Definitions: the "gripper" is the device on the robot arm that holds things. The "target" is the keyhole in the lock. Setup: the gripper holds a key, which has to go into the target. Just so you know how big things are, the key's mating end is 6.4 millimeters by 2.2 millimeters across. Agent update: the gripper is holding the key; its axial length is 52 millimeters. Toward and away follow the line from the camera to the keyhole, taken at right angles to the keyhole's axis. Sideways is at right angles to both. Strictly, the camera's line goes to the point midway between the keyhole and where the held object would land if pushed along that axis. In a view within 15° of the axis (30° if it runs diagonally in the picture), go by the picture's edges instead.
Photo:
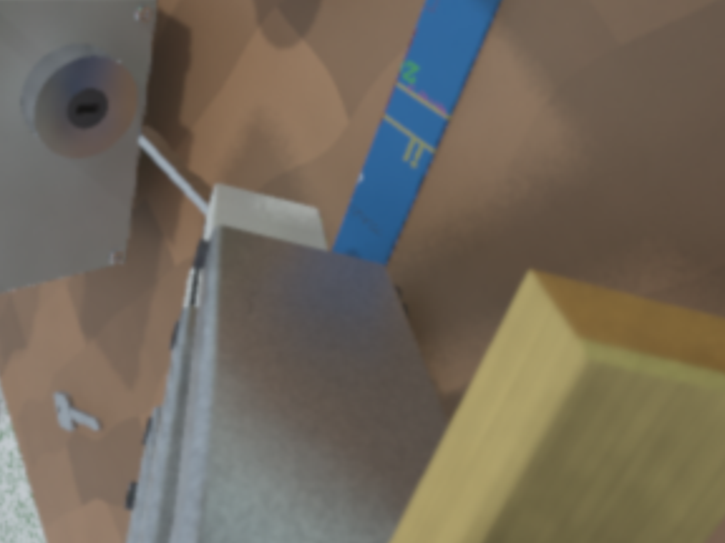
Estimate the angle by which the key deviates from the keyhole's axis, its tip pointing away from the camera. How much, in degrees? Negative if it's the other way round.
-19
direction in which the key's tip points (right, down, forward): [-0.65, -0.65, 0.39]
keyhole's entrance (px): [87, 108]
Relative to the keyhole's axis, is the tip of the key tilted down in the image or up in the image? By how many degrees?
up, 4 degrees
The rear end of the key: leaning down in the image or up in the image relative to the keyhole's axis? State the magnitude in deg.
down, 4 degrees
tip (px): [142, 128]
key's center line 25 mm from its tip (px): [204, 194]
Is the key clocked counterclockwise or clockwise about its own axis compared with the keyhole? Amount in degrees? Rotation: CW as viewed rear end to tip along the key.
Hard to tell from this view: somewhere between 29 degrees clockwise and 2 degrees counterclockwise. A closer look or another angle would help.
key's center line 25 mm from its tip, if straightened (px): [194, 175]
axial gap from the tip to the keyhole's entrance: 26.1 mm
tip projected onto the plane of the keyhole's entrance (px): [96, 88]
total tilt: 19 degrees
